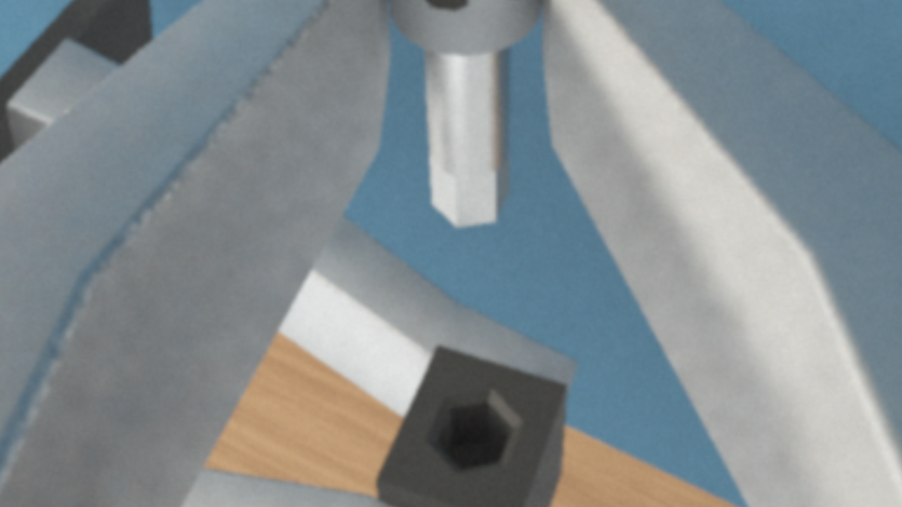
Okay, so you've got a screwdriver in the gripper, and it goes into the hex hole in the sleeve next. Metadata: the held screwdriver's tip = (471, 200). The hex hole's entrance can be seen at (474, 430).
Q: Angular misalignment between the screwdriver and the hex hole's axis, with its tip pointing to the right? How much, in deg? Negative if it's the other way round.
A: 0.0
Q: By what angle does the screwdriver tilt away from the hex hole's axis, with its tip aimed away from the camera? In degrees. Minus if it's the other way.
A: 0.0
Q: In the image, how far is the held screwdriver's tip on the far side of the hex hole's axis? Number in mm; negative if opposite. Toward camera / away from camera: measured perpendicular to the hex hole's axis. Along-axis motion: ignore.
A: 14
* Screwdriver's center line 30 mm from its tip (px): (466, 24)
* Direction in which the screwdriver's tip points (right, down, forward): [-0.03, 0.76, 0.65]
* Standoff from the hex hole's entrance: 30 mm
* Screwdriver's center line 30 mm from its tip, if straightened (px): (466, 24)
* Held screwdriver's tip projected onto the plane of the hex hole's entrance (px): (474, 336)
